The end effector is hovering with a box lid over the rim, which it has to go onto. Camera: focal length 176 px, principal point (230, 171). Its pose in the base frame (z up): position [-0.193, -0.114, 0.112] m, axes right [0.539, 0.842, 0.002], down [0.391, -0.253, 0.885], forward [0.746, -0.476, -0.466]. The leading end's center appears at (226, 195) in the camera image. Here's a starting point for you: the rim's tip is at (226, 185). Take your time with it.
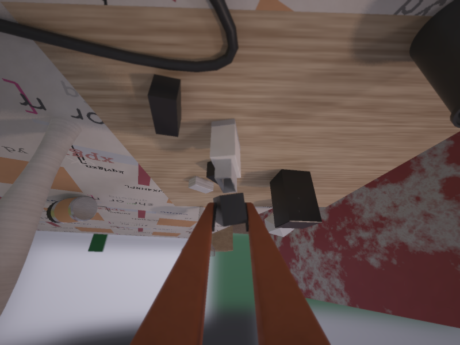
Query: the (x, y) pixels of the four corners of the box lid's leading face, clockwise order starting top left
(212, 198), (219, 195), (243, 192), (231, 195)
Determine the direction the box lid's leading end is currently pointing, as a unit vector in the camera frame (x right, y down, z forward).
[-0.13, -0.98, 0.17]
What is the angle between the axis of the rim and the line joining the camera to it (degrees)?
67
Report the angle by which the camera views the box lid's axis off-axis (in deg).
88
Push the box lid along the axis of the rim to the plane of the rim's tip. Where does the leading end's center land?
(226, 184)
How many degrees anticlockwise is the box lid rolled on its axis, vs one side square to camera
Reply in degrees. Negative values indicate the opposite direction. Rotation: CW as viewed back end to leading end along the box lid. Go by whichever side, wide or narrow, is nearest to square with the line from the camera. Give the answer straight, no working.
-12
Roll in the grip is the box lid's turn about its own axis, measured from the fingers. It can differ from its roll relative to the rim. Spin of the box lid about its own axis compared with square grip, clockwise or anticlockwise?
Clockwise
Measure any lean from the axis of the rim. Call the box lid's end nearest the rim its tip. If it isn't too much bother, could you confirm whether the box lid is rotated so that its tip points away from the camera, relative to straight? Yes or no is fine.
No
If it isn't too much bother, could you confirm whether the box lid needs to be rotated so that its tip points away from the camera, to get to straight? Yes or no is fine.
Yes
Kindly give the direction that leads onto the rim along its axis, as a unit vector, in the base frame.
[0.00, 0.00, -1.00]
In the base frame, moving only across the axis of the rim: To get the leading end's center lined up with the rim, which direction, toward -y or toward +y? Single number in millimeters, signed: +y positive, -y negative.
-1.0
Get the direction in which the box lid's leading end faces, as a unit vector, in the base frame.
[-0.33, 0.06, -0.94]
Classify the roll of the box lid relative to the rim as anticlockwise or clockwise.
Clockwise
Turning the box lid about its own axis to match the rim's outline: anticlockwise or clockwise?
Anticlockwise
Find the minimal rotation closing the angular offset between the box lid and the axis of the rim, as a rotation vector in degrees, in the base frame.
[-3, -19, 0]
